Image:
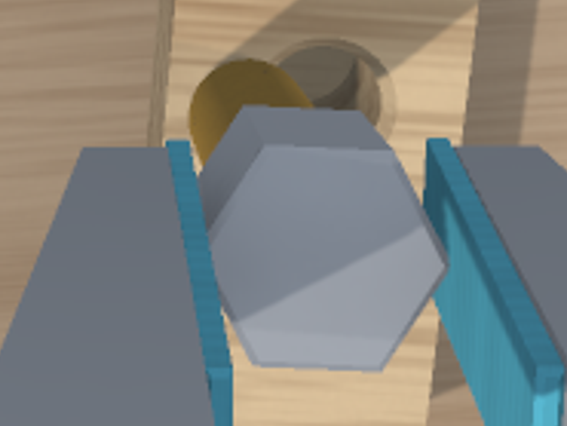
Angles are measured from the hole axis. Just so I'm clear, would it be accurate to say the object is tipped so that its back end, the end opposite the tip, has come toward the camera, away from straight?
Yes
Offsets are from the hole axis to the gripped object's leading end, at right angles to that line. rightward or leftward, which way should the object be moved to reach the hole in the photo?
rightward
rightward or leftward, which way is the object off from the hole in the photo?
leftward
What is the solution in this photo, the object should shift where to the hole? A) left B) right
B
